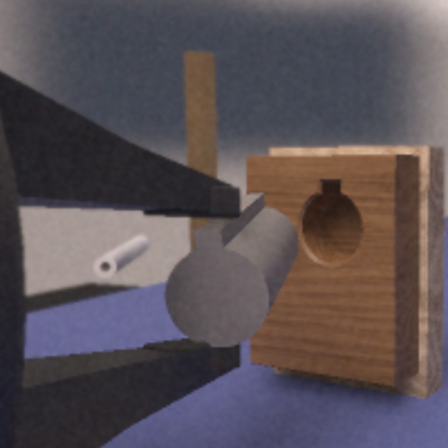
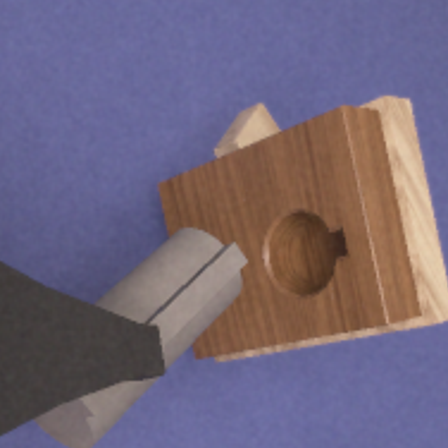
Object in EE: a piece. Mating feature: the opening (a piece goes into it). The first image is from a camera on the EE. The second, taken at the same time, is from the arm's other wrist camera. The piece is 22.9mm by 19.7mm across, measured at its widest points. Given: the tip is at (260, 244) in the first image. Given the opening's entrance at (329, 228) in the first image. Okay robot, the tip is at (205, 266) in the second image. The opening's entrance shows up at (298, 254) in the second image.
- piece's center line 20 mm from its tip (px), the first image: (245, 262)
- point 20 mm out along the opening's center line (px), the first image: (290, 234)
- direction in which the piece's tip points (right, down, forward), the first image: [0.00, -0.21, 0.98]
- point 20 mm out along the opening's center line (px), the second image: (247, 260)
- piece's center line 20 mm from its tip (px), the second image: (149, 319)
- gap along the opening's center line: 33.2 mm
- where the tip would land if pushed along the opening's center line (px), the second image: (294, 255)
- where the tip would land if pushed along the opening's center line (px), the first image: (329, 233)
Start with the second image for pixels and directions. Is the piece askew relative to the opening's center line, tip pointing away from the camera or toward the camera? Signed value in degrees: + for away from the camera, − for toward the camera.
-3
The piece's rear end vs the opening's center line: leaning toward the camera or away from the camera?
away
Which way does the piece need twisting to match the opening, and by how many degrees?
Clockwise, 4°
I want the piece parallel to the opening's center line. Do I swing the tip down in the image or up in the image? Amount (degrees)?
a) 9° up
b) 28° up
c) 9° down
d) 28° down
d
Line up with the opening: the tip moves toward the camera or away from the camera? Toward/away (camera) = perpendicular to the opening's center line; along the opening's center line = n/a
toward
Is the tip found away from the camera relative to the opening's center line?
yes
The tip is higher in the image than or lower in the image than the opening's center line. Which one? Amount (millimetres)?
0.2 mm lower
